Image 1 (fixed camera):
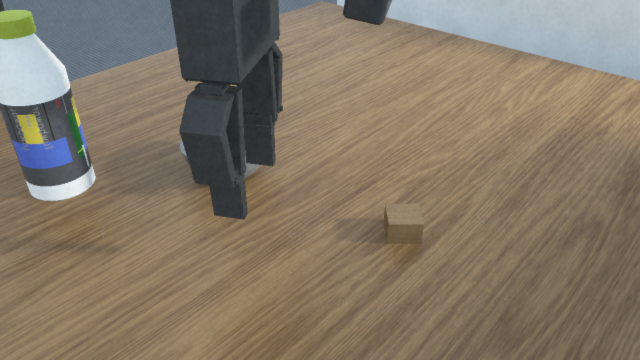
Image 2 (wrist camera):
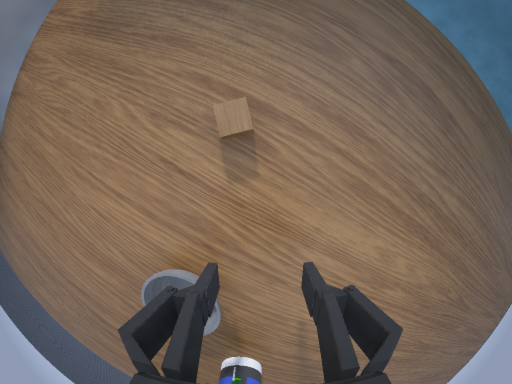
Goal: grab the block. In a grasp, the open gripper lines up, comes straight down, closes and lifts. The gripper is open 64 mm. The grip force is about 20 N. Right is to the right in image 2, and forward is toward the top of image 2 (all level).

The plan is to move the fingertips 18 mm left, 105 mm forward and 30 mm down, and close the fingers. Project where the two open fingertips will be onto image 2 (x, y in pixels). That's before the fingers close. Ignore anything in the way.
(199, 138) and (277, 136)

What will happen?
It's held firmly, and lifts cleanly.

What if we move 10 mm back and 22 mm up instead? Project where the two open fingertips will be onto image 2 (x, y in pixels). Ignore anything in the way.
(214, 302) and (306, 302)
